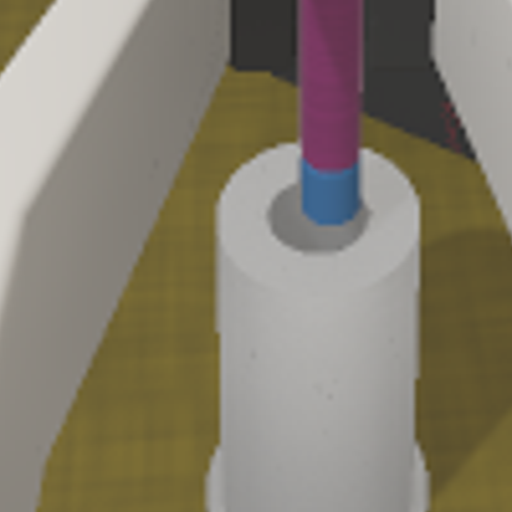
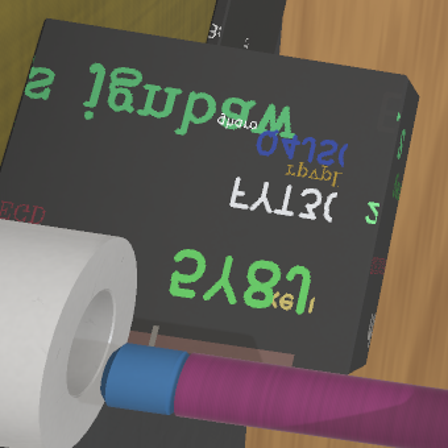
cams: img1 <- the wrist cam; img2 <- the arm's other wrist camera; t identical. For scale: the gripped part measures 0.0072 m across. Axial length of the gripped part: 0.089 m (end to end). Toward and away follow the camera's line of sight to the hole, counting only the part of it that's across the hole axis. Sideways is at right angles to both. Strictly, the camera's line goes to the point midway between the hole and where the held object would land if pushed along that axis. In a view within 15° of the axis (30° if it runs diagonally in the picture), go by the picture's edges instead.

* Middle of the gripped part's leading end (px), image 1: (330, 209)
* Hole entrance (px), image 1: (318, 213)
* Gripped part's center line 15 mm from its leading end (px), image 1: (331, 108)
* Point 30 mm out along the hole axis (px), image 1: (319, 10)
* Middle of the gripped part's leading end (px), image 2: (110, 373)
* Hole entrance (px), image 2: (92, 342)
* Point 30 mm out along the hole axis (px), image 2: (339, 378)
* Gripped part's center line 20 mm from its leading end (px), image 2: (278, 397)
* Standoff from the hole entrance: 3.7 mm
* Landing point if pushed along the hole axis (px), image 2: (79, 368)
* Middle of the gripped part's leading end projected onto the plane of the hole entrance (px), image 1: (330, 233)
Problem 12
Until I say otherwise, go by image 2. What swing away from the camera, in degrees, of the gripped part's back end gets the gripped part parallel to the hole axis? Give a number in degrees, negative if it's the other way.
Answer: 0
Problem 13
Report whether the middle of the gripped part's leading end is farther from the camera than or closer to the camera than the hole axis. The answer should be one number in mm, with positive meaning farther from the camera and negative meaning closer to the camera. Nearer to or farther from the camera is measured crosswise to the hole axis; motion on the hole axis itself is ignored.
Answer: -1.6
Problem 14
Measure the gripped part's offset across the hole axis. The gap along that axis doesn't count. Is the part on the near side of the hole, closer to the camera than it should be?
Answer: Yes
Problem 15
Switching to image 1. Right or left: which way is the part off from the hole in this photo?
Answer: It's off to the right.
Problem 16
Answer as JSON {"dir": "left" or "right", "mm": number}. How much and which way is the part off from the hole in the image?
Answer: {"dir": "right", "mm": 1.5}
